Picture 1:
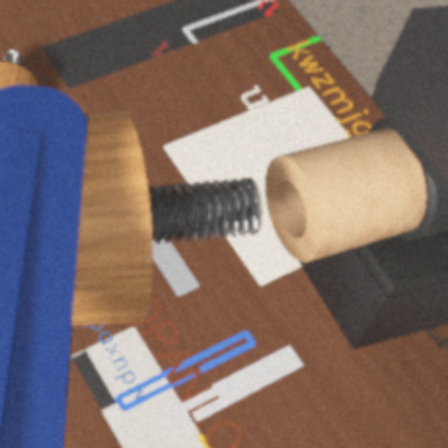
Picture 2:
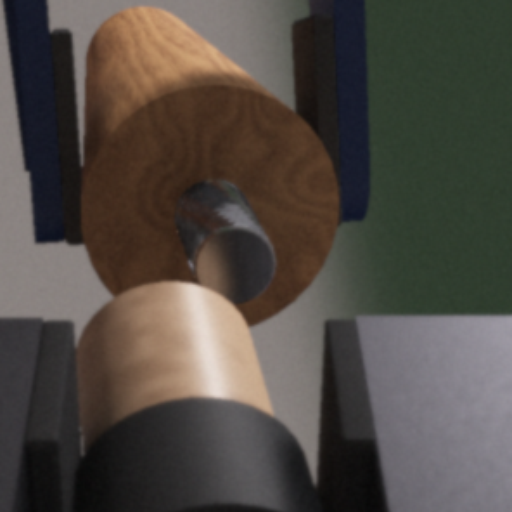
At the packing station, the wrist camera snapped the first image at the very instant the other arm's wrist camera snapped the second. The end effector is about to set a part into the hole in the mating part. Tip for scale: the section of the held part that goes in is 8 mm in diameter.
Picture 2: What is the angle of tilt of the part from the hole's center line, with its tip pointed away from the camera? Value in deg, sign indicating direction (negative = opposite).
-12
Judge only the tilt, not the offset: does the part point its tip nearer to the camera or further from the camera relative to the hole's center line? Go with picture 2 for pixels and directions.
Nearer
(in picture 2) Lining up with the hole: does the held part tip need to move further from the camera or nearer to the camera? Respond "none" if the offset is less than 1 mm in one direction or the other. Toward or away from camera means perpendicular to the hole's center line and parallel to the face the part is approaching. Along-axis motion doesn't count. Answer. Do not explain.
Further
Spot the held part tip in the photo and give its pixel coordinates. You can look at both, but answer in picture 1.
(253, 206)
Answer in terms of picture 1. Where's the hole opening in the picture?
(291, 209)
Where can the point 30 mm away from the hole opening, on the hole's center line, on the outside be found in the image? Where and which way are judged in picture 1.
(94, 264)
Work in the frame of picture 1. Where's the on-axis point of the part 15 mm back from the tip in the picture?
(142, 215)
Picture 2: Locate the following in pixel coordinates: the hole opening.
(164, 358)
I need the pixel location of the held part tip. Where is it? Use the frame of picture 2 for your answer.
(235, 266)
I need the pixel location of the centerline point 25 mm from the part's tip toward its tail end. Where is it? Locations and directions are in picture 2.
(201, 191)
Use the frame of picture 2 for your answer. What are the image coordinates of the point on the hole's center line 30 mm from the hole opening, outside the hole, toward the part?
(132, 195)
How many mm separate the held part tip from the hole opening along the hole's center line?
9.2 mm
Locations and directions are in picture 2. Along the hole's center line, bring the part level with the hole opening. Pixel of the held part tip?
(251, 321)
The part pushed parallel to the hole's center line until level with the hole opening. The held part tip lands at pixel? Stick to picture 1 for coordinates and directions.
(313, 189)
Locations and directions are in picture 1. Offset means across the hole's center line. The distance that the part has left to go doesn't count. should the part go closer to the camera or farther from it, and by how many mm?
farther from the camera, 8.2 mm
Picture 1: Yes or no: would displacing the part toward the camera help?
No
